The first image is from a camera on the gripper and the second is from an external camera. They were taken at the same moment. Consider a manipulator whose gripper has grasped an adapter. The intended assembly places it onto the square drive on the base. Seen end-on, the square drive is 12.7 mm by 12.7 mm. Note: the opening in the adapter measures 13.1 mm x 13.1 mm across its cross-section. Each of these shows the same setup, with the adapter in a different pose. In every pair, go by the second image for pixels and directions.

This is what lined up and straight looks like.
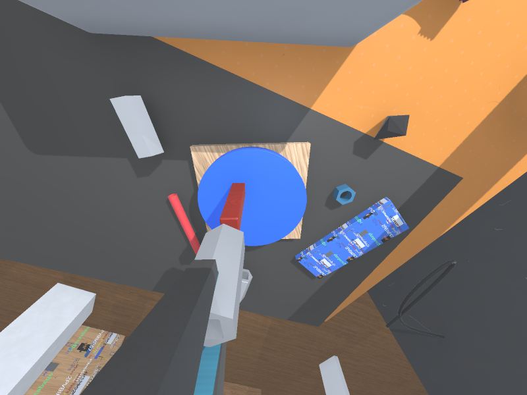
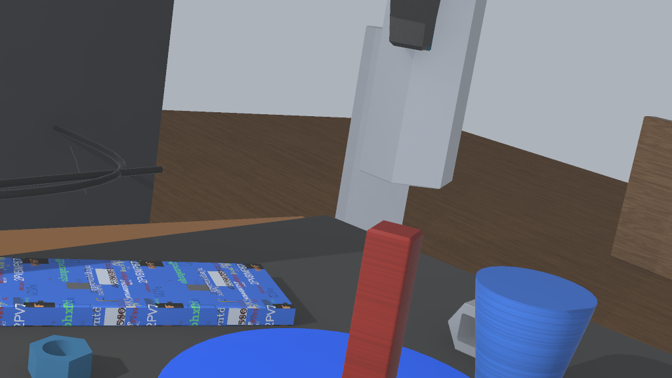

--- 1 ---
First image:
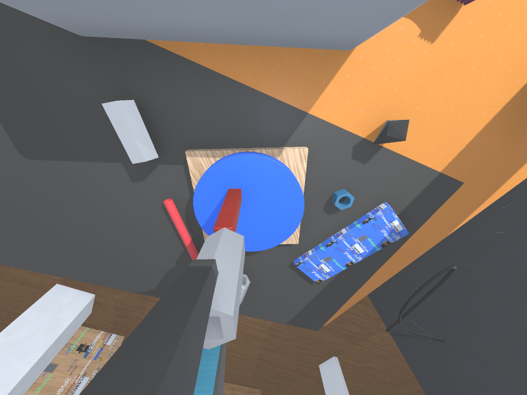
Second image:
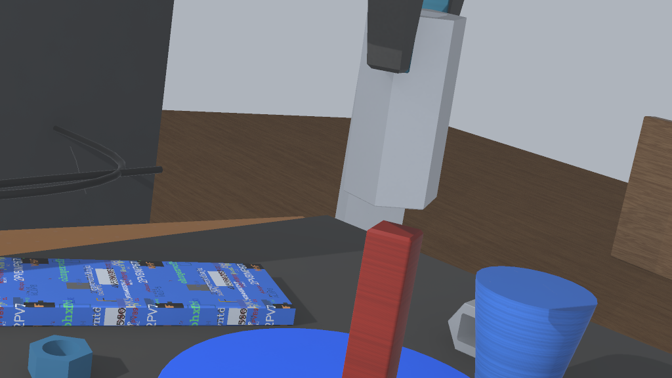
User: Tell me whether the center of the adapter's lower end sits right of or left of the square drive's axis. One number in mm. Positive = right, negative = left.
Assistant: -3
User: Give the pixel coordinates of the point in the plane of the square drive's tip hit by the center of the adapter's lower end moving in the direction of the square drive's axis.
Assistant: [384, 226]
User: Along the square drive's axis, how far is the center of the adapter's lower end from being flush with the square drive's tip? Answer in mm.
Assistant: 9 mm

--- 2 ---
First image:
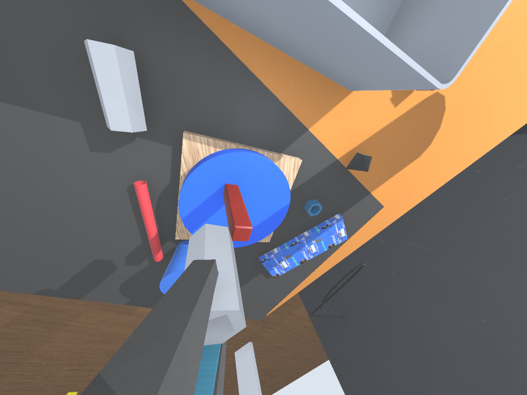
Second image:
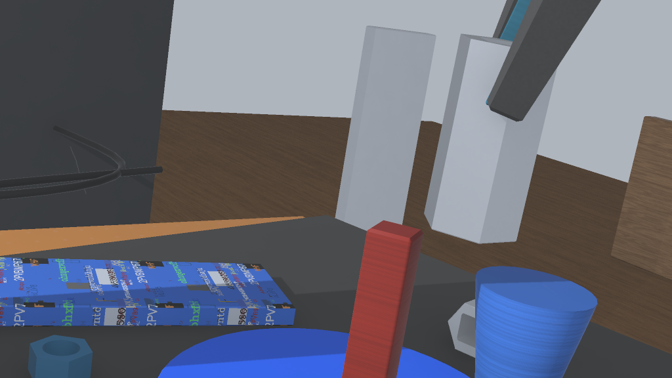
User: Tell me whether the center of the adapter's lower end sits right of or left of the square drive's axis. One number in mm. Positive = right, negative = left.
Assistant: 19
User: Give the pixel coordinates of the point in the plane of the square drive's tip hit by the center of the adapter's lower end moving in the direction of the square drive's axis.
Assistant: [465, 245]
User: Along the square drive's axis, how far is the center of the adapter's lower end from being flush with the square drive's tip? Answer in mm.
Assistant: 5 mm

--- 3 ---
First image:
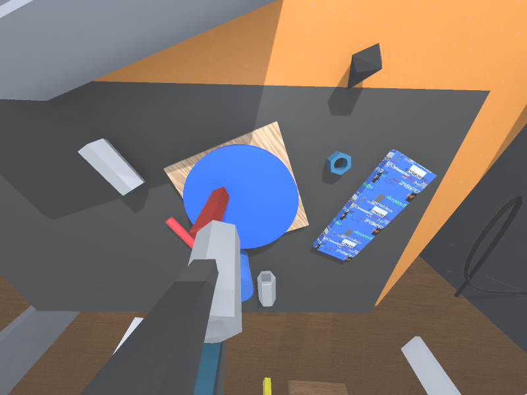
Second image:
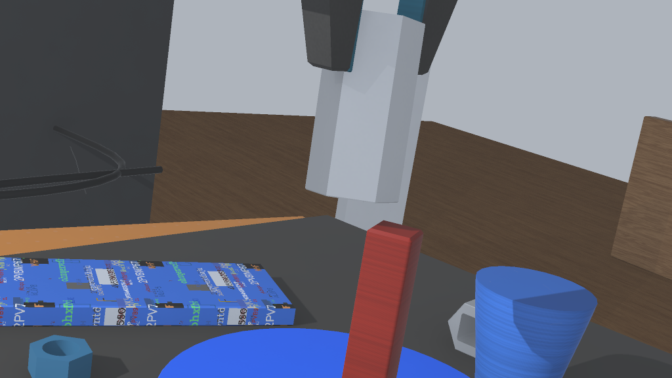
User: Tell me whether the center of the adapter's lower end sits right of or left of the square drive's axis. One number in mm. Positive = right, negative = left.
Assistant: -13
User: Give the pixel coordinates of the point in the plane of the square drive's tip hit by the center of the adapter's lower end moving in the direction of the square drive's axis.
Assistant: [347, 217]
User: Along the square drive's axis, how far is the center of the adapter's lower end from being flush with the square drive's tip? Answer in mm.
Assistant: 6 mm

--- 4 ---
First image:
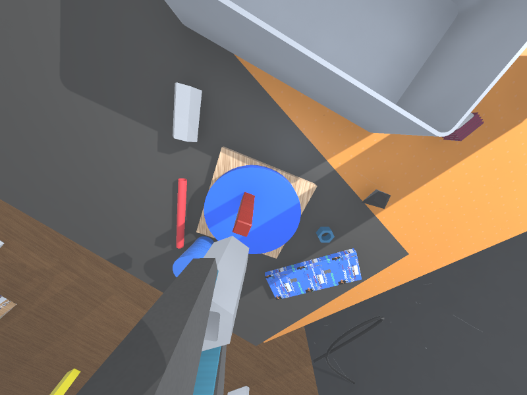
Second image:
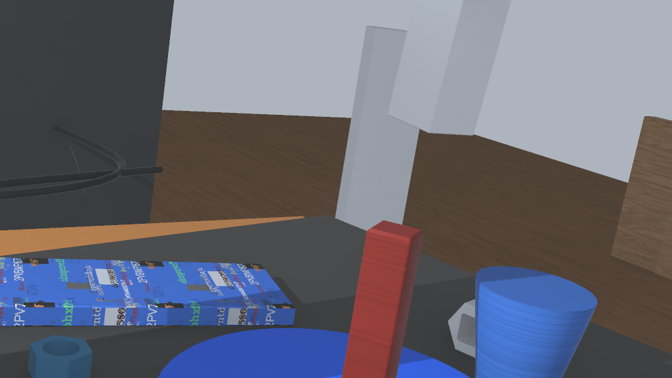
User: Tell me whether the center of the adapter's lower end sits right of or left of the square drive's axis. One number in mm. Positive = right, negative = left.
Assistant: 4
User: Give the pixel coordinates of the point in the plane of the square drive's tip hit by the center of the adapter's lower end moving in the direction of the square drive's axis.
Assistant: [410, 232]
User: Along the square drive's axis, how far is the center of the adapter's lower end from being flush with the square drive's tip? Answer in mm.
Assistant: 31 mm
